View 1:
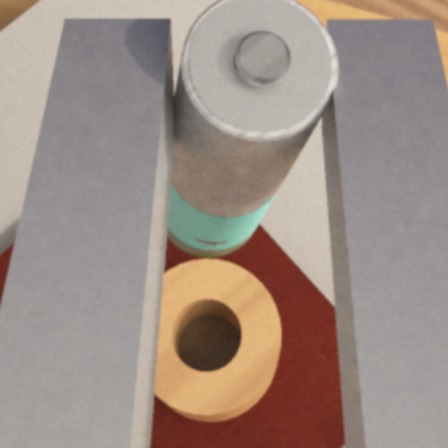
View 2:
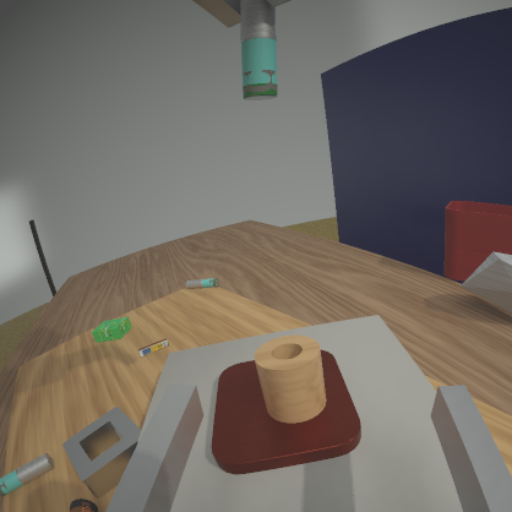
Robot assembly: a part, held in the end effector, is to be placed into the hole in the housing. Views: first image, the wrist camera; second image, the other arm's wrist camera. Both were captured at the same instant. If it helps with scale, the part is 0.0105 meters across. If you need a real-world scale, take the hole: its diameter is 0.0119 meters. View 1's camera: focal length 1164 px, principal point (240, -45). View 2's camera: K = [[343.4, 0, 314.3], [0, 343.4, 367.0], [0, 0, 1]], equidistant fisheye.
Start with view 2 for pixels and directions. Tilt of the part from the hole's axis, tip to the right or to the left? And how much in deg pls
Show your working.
Tip at (260, 98)
30 mm back along its center line: (257, 14)
If it were straight, that would be at (249, 18)
The difference has a component of 8.3 px to the right
At about 3.32 px/mm, that's 8.3 / 3.32 = 2.5 mm
Its top leans asin(2.5 / 30) = 5° that way, so its tip points to the left
Answer: Left, 5°
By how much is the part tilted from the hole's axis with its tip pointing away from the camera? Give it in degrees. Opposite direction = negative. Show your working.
If it were straight, the part would be seen about 102° from end-on
It's seen about 98° from end-on
Its top leans 102 - 98 = 4° nearer to the camera, so its tip points further from the camera
Answer: 4
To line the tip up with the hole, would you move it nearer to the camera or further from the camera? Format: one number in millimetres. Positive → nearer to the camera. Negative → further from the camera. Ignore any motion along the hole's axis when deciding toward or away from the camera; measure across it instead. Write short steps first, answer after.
Tip at (260, 98), hole at (286, 351)
Gap along the axis ≈ 89.9 mm
Pushed straight in, it lands at (297, 349)
Its miss has a component of 0.3 px further from the camera
Scale that way ≈ 1.32 px/mm
Offset = 0.3 / 1.32 = 0.2 mm
Answer: 0.2
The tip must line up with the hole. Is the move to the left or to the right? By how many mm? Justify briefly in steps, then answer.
Tip at (260, 98), hole at (286, 351)
Gap along the axis ≈ 89.9 mm
Pushed straight in, it lands at (297, 349)
Its miss has a component of 10.9 px to the right
Scale that way ≈ 2.64 px/mm
Offset = 10.9 / 2.64 = 4.1 mm
Answer: Left, 4.1 mm
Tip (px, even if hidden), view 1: (208, 204)
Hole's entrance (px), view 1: (206, 335)
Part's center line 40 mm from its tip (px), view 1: (254, 80)
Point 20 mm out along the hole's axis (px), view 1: (202, 320)
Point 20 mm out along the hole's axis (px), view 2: (278, 302)
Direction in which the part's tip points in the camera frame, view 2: [0.02, 0.80, 0.60]
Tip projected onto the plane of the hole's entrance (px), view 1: (224, 317)
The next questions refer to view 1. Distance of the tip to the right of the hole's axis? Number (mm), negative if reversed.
3.0
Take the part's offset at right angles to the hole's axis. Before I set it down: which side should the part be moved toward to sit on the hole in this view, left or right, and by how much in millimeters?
Left, 3.0 millimeters
